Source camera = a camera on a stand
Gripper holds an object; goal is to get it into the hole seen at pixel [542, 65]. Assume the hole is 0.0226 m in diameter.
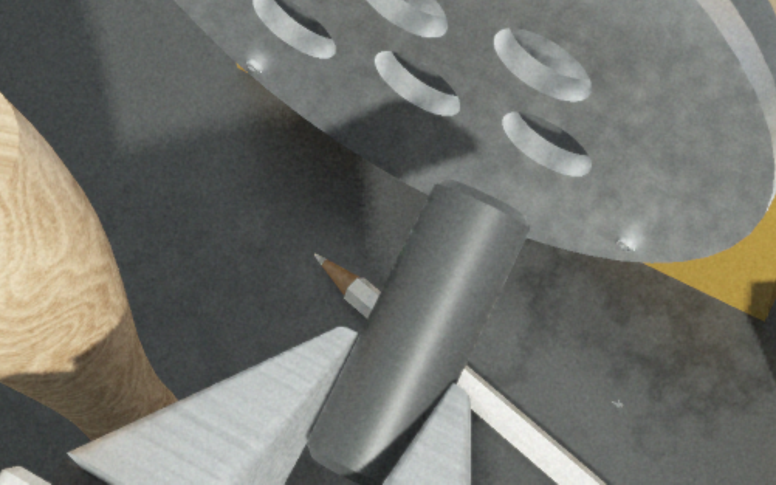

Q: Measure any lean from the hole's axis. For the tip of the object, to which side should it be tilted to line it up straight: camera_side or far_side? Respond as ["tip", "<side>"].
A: ["tip", "far_side"]
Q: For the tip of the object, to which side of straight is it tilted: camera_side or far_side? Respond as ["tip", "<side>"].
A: ["tip", "camera_side"]
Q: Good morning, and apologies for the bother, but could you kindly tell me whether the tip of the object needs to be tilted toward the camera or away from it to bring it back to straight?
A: Away
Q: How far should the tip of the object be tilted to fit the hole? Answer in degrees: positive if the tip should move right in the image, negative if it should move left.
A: +7°
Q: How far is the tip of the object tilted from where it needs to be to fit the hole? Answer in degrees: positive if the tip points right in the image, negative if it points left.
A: -7°
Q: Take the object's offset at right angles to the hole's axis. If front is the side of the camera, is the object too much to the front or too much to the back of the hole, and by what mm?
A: Too much to the back, 14.5 mm.
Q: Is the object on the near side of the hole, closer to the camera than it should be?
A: No
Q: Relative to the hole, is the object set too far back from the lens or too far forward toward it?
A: Too far back from the lens, 14.5 mm.
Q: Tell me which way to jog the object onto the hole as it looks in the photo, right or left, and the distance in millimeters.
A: Left, 4.8 millimeters
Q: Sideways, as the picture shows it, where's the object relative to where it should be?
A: Too far right
